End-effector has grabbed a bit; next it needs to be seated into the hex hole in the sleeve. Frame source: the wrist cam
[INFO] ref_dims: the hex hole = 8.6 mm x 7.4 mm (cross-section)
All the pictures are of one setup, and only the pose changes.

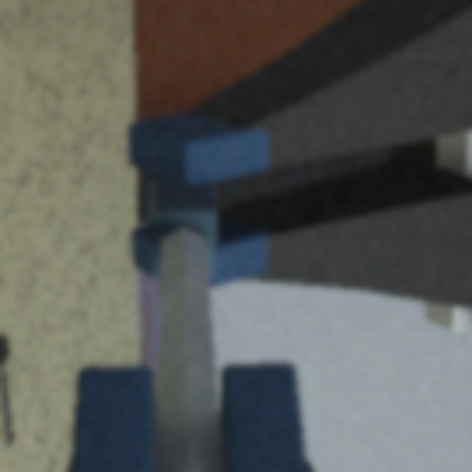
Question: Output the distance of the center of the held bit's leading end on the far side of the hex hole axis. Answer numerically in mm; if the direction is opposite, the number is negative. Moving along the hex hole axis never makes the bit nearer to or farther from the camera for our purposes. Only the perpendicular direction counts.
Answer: -0.1
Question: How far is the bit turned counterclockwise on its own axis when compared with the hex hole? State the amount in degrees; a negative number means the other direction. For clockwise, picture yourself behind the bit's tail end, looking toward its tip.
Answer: 0
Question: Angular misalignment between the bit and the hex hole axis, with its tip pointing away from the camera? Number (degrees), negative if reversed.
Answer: 0
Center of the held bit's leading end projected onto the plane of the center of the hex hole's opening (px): (184, 245)
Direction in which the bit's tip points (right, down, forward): [0.00, -0.40, 0.91]

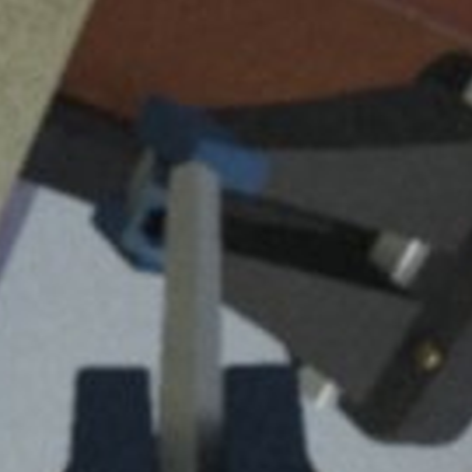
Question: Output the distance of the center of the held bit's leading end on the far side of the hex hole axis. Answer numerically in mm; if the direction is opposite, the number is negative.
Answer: -10.6
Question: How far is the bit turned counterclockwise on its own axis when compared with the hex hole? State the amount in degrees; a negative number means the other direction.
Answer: 16
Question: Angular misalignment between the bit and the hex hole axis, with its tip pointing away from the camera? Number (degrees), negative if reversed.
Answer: -11
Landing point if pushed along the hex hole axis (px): (192, 166)
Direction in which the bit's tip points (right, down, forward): [0.02, -0.57, 0.82]

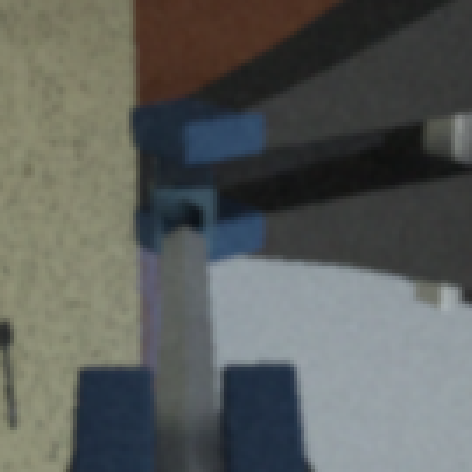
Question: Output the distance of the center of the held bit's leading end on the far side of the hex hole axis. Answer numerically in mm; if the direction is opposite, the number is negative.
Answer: 0.0
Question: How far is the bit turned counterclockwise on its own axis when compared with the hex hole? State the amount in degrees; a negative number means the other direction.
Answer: 0
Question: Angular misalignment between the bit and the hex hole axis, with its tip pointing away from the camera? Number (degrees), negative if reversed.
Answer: 0
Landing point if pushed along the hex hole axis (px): (183, 221)
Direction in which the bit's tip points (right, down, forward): [0.00, -0.40, 0.91]

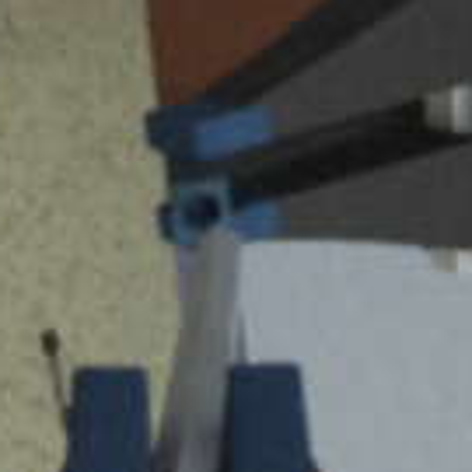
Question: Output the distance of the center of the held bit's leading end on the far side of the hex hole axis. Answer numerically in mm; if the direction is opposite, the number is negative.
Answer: -3.1
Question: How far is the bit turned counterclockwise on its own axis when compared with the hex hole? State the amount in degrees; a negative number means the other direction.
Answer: 0
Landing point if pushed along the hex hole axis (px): (215, 195)
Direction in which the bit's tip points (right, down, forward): [0.09, -0.41, 0.91]

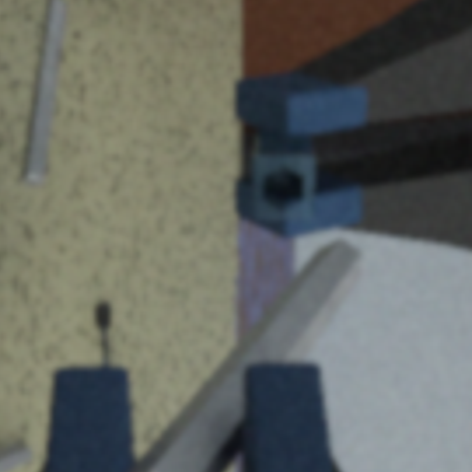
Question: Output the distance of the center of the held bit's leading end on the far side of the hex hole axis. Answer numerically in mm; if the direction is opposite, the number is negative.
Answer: 5.4
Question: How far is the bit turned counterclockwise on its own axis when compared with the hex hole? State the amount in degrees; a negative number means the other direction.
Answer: 0
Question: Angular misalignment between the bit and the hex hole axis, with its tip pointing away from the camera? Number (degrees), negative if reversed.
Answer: 2
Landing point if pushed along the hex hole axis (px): (335, 214)
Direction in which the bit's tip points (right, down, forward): [0.37, -0.37, 0.85]

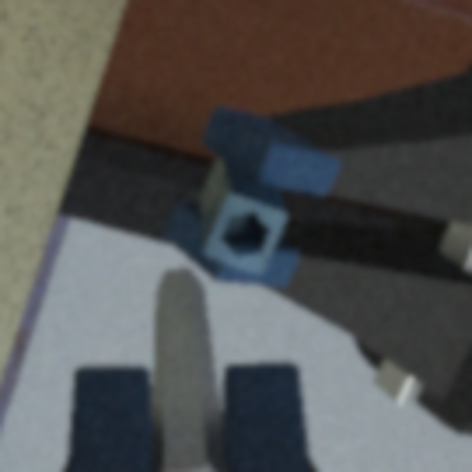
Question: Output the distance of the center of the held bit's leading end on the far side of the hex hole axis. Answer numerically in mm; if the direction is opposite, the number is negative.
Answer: 4.8
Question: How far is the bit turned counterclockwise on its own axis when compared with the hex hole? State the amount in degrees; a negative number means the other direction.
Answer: -1
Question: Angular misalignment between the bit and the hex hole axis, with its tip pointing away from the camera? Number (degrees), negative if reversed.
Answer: 5
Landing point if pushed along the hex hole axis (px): (179, 268)
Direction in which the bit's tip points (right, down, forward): [-0.01, -0.30, 0.95]
